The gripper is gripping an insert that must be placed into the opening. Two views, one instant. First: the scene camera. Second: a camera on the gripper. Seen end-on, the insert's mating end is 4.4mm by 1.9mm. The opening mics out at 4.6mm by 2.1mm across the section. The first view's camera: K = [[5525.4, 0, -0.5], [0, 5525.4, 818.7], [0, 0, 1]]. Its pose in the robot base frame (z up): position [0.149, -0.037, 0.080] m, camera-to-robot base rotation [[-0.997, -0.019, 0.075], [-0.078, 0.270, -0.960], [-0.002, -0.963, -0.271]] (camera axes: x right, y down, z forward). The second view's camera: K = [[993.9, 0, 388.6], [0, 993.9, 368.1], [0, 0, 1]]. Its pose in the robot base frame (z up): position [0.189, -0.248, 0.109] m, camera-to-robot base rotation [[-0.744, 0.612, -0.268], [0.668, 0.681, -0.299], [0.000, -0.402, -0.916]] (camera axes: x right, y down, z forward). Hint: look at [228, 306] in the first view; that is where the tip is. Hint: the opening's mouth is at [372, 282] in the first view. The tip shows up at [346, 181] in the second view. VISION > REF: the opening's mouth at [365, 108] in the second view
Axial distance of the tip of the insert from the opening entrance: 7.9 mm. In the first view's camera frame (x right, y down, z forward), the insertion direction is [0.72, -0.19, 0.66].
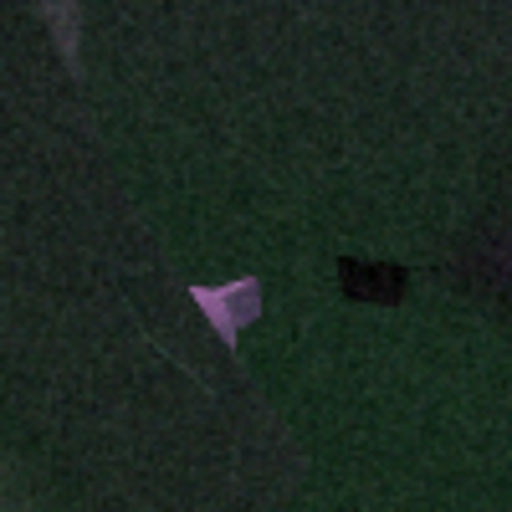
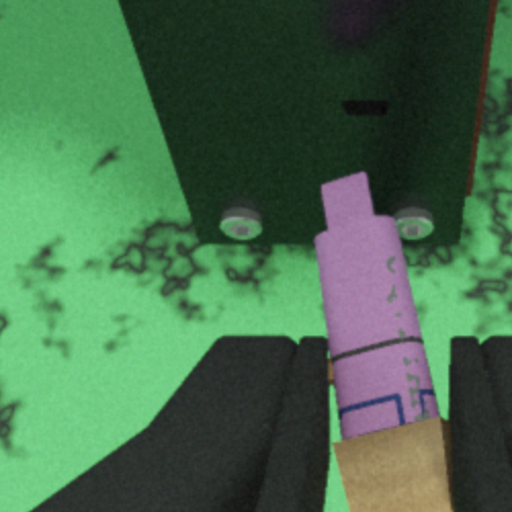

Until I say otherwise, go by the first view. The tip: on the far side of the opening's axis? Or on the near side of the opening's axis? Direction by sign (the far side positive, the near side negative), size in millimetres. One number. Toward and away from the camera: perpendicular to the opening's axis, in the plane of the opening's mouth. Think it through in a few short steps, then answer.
The first view: tip at [228, 306], opening at [372, 282]
The second view: tip at [346, 181], opening at [365, 108]
Let g be the gap along the axis, d the offset away from the first view's camera, and s the offset downward in the first view
s ≈ -0.1 mm
In the first view it looks 6.7 mm out along the axis: 0.69 g + 0.73 d = 6.7
In the second view it looks -1.7 mm across the axis (right is positive): -0.96 d + 0.28 s = -1.7
Solving: g = 7.9 mm, d = 1.7 mm
So: 1.7
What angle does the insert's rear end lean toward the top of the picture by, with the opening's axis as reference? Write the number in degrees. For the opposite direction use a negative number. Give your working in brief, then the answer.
Tip at [228, 306]
10 mm back along its center line: [105, 372]
If it were straight, that would be at [73, 334]
The difference has a component of 43.6 px toward the bottom of the picture
At about 22.41 px/mm, that's 43.6 / 22.41 = 1.9 mm
Its rear end leans asin(1.9 / 10) = 11° that way, so its tip points toward the top of the picture
So: -11
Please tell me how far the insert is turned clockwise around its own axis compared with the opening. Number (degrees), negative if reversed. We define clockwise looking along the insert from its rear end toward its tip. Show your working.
Across its tip, its midline runs from [221, 287] to [236, 324]
Matched to the opening, that would run from [227, 286] to [230, 325]
So it's rolled about 21° counterclockwise
So: -21
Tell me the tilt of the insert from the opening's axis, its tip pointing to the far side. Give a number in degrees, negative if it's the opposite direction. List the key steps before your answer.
Tip at [228, 306]
10 mm back along its center line: [105, 372]
If it were straight, that would be at [73, 334]
The difference has a component of 19.9 px to the near side
At about 15.39 px/mm, that's 19.9 / 15.39 = 1.3 mm
Its rear end leans asin(1.3 / 10) = 7° that way, so its tip points to the far side
So: 7
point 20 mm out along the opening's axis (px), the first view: [65, 338]
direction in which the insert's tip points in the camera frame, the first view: [0.58, -0.37, 0.73]
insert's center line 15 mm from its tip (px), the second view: [374, 340]
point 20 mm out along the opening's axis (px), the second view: [363, 301]
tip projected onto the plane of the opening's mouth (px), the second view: [347, 110]
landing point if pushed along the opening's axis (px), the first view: [345, 284]
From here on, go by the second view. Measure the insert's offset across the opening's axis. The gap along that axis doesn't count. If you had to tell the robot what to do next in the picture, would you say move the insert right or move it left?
I'd say move it right.
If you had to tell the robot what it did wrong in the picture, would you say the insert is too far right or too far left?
I'd say it's too far left.
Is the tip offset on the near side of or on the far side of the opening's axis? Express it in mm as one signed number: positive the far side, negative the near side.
0.4
